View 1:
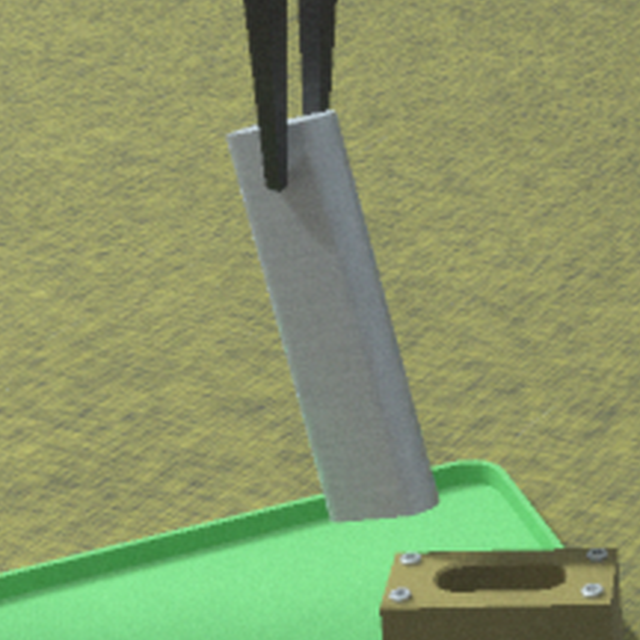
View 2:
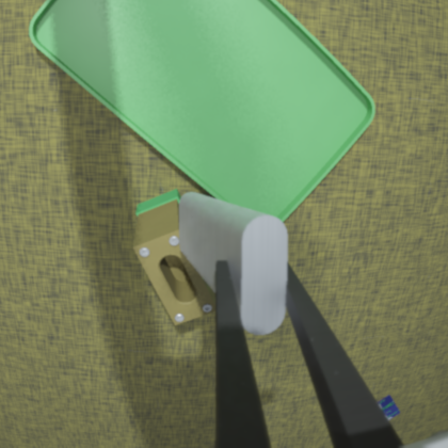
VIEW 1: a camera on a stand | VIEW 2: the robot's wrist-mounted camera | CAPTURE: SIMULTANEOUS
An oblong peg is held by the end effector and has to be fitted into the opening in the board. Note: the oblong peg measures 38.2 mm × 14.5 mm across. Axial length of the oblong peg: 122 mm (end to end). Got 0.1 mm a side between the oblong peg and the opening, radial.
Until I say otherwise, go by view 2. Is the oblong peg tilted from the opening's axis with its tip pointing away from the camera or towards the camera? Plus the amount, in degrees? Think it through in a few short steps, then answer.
Tip at (191,224)
50 mm back along its center line: (211,238)
If it were straight, that would be at (197,266)
The difference has a component of 24.2 px towards the camera
At about 1.86 px/mm, that's 24.2 / 1.86 = 13.0 mm
Its tail end leans asin(13.0 / 50) = 15° that way, so its tip points away from the camera
Final answer: away, 15 degrees

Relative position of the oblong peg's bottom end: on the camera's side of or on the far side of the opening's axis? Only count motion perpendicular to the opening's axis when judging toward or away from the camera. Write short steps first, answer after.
View 2: tip at (191,224), opening at (178,280)
View 1: tip at (385,511), opening at (501,575)
Let g be the gap along the axis, d the offset away from view 2's camera, and s the offset to the right in view 2
s ≈ 11.0 mm
In view 2 it looks -32.4 mm out along the axis: 0.52 g + 0.85 d - 0.03 s = -32.4
In view 1 it looks 22.8 mm out along the axis: 0.86 g - 0.24 d + 0.46 s = 22.8
Solving: g = 8.6 mm, d = -43.0 mm
Final answer: camera's side

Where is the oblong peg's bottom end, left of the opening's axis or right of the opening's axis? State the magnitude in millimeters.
right, 11.0 mm

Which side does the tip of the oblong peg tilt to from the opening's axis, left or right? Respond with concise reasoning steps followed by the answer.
Tip at (191,224)
50 mm back along its center line: (211,238)
If it were straight, that would be at (197,266)
The difference has a component of 15.6 px right
At about 2.13 px/mm, that's 15.6 / 2.13 = 7.3 mm
Its tail end leans asin(7.3 / 50) = 8° that way, so its tip points left
Final answer: left

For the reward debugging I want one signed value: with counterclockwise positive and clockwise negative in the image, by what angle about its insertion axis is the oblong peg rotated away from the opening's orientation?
-24°

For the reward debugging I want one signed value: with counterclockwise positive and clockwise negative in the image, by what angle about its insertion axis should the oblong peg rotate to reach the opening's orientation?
24°
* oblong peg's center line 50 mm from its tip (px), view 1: (342,354)
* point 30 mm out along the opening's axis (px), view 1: (493,486)
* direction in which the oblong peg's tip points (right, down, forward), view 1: [0.24, 0.96, 0.13]
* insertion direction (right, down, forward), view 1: [0.04, 0.93, 0.36]
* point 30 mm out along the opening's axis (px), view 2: (179,307)
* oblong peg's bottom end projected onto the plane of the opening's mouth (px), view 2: (190,218)
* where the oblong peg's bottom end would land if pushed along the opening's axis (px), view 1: (387,536)
